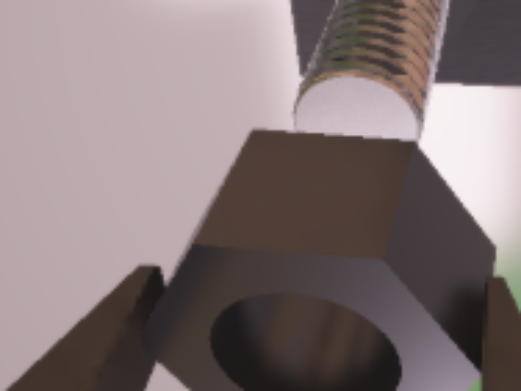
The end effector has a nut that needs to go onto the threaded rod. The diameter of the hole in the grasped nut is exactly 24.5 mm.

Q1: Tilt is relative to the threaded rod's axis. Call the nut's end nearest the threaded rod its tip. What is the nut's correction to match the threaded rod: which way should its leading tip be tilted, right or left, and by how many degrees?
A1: Left, 2 degrees
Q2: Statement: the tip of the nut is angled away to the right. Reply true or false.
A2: true
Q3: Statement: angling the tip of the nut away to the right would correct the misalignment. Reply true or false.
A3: false
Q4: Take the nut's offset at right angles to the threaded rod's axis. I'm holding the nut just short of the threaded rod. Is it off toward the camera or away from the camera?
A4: It's off toward the camera.
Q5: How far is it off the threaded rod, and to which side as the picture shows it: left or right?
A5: 3 mm to the right
